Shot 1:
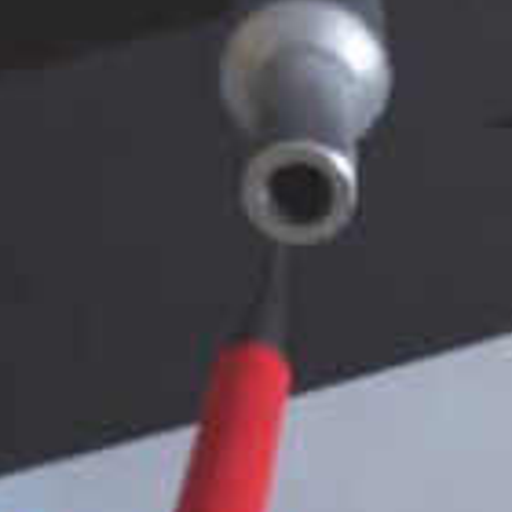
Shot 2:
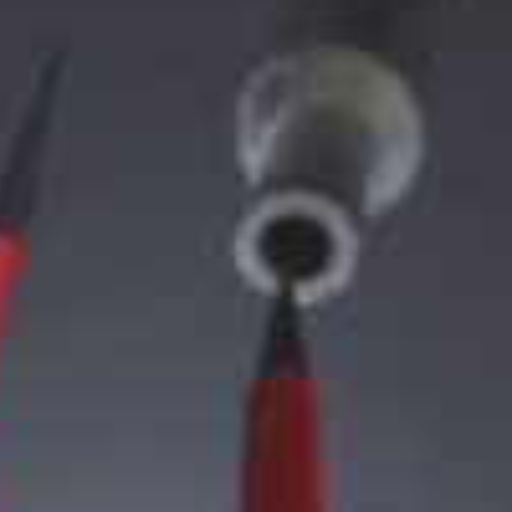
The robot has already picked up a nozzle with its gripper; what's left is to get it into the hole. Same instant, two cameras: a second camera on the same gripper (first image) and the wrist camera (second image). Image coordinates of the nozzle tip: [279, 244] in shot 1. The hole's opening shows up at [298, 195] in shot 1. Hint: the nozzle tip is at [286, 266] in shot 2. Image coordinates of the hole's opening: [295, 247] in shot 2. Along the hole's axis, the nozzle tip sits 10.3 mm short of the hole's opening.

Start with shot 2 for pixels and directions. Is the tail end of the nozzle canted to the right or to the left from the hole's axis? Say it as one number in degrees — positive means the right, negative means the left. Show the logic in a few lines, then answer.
Tip at [286, 266]
30 mm back along its center line: [282, 403]
If it were straight, that would be at [245, 399]
The difference has a component of 36.2 px to the right
At about 11.31 px/mm, that's 36.2 / 11.31 = 3.2 mm
Its tail end leans asin(3.2 / 30) = 6° that way, so its tip points to the left
Answer: 6
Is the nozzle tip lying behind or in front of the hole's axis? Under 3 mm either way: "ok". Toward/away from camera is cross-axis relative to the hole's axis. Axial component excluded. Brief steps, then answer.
Shot 2: tip at [286, 266], hole at [295, 247]
Shot 1: tip at [279, 244], hole at [298, 195]
Let g be the gap along the axis, d the offset away from shot 2's camera, and s the offset to the right in shot 2
s ≈ -0.4 mm
In shot 2 it looks 2.2 mm out along the axis: 0.4 g + 0.92 d = 2.2
In shot 1 it looks 5.5 mm out along the axis: 0.45 g - 0.27 d - 0.85 s = 5.5
Solving: g = 10.2 mm, d = -2.1 mm
Answer: ok
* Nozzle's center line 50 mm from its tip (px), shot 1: [221, 505]
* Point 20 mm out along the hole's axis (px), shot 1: [294, 282]
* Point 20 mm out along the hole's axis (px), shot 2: [272, 324]
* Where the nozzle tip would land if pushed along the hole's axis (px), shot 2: [297, 229]
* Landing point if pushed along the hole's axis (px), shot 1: [282, 202]
